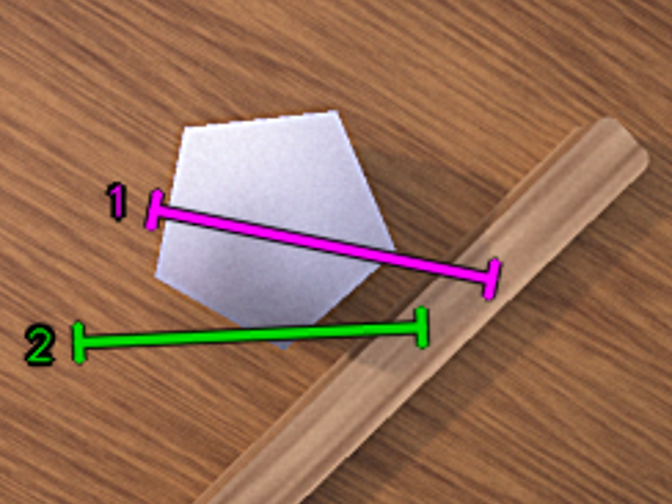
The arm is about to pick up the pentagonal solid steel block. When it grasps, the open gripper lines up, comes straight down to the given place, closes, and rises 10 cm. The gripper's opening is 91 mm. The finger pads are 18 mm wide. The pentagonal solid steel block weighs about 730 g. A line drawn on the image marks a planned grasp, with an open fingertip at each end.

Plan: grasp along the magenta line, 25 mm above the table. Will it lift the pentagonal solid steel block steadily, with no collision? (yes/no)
yes
